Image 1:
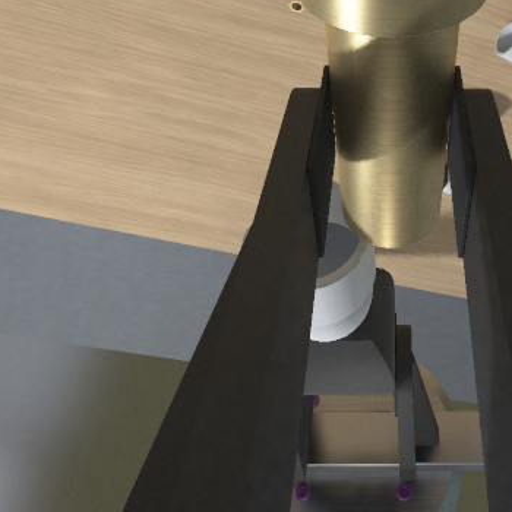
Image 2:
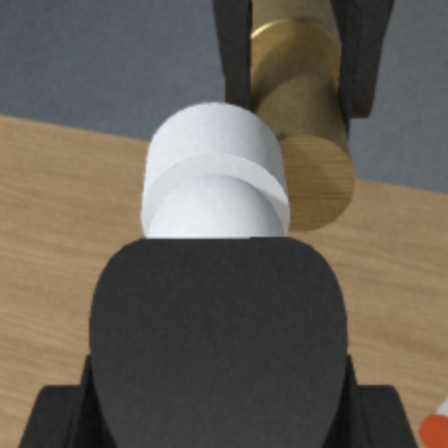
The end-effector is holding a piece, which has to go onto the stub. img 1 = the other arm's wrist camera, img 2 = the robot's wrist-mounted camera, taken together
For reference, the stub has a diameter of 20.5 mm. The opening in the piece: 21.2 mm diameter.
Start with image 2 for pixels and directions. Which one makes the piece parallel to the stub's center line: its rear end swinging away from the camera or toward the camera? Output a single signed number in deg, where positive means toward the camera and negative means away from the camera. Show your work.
Leading end at (215, 166)
50 mm back along its center line: (218, 354)
If it were straight, that would be at (203, 339)
The difference has a component of 16.6 px away from the camera
At about 5.59 px/mm, that's 16.6 / 5.59 = 3.0 mm
Its rear end leans asin(3.0 / 50) = 3° that way, so its leading end points toward the camera
So: 3

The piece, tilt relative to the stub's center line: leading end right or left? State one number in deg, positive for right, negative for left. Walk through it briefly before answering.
Leading end at (215, 166)
50 mm back along its center line: (218, 354)
If it were straight, that would be at (203, 339)
The difference has a component of 13.5 px right
At about 7.29 px/mm, that's 13.5 / 7.29 = 1.9 mm
Its rear end leans asin(1.9 / 50) = 2° that way, so its leading end points left
So: -2

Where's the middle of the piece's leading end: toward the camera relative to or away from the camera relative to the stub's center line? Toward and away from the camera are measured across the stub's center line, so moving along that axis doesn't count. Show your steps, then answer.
Image 2: leading end at (215, 166), stub at (301, 186)
Image 1: leading end at (310, 230), stub at (391, 204)
Let g be the gap along the axis, d the offset away from image 2's camera, and s the offset to the right in image 2
s ≈ -16.3 mm
In image 2 it looks -5.6 mm out along the axis: 0.48 g + 0.87 d + 0.1 s = -5.6
In image 1 it looks 5.2 mm out along the axis: 0.58 g - 0.81 d + 0.05 s = 5.2
Solving: g = 2.3 mm, d = -5.8 mm
So: toward

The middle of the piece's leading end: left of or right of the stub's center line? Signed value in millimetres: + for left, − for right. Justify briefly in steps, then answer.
Leading end at (215, 166), stub at (301, 186)
Gap along the axis ≈ 2.3 mm
Pushed straight on, it lands at (215, 161)
Its miss has a component of 85.8 px left
Scale that way ≈ 5.28 px/mm
Offset = 85.8 / 5.28 = 16.2 mm
So: 16.2

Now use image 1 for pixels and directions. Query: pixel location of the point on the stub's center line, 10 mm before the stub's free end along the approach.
(391, 231)

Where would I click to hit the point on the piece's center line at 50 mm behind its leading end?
(336, 326)

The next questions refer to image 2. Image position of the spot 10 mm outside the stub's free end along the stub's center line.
(304, 212)

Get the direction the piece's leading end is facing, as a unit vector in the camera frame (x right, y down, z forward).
[-0.03, -0.71, 0.71]

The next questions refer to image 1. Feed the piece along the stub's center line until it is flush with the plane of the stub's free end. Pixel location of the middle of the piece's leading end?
(308, 223)

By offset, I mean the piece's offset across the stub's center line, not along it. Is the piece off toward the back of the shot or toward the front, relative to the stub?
Toward the front

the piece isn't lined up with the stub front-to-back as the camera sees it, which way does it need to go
back, away from the camera

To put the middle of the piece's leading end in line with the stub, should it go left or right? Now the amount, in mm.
right, 17.0 mm

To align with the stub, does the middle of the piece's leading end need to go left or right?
right

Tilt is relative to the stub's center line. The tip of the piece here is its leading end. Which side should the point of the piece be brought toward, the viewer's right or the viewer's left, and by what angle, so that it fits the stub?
The viewer's right, 3°

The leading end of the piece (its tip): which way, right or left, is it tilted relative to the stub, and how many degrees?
Left, 3°
